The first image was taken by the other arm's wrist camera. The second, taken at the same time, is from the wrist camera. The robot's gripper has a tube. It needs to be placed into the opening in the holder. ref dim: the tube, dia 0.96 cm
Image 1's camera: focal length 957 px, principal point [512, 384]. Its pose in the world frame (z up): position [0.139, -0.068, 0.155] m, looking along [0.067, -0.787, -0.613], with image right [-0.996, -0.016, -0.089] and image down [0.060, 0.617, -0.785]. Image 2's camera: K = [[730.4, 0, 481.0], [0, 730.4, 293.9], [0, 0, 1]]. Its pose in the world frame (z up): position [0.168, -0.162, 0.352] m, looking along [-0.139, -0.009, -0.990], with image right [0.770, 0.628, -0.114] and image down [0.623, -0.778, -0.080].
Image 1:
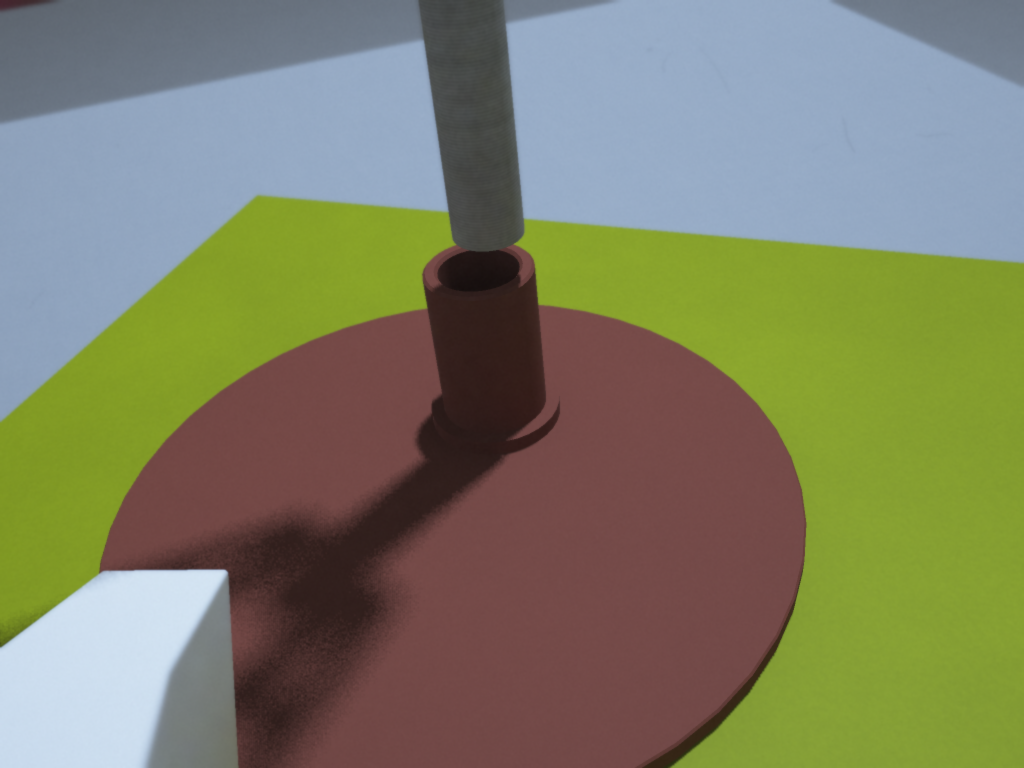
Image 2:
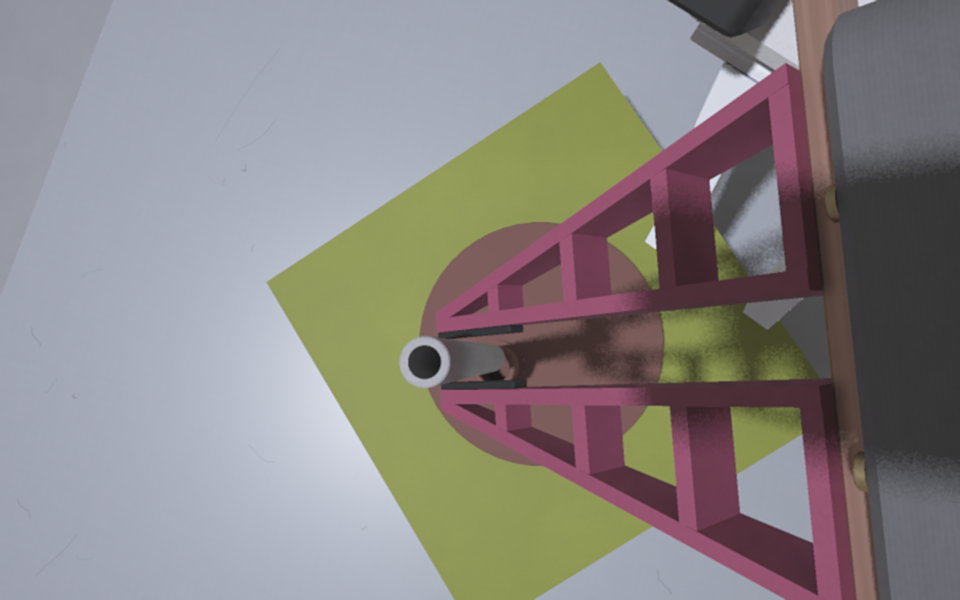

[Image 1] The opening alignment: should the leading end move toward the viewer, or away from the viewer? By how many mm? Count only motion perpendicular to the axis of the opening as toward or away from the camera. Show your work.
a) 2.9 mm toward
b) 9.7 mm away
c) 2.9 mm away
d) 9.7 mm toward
Leading end at [488, 232], opening at [478, 267]
Gap along the axis ≈ 6.7 mm
Pushed straight in, it lands at [493, 276]
Its miss has a component of 10.8 px toward the viewer
Scale that way ≈ 3.78 px/mm
Offset = 10.8 / 3.78 = 2.9 mm
=> c
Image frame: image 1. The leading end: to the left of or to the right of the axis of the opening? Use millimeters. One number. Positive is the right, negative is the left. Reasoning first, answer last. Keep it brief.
Leading end at [488, 232], opening at [478, 267]
Gap along the axis ≈ 6.7 mm
Pushed straight in, it lands at [493, 276]
Its miss has a component of 14.2 px to the right
Scale that way ≈ 7.28 px/mm
Offset = 14.2 / 7.28 = 2.0 mm
=> 2.0
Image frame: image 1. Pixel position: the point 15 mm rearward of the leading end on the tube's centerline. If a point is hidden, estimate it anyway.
[475, 124]
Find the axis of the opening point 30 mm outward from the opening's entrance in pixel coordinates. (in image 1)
[450, 50]
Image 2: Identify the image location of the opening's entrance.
[493, 367]
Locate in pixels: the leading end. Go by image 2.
[491, 357]
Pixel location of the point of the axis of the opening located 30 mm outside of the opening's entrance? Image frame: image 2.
[484, 369]
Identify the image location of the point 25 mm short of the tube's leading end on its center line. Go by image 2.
[483, 358]
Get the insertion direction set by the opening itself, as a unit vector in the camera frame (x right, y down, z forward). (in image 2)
[0.11, 0.08, 0.99]
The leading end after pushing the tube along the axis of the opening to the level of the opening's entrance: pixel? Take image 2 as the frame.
[493, 357]
